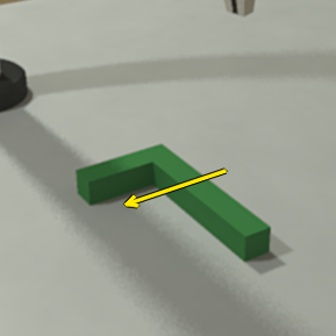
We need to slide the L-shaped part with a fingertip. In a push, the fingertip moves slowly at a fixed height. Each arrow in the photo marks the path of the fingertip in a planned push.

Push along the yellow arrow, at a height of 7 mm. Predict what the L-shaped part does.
It slides, and turns counterclockwise by about 25° (seen from above).
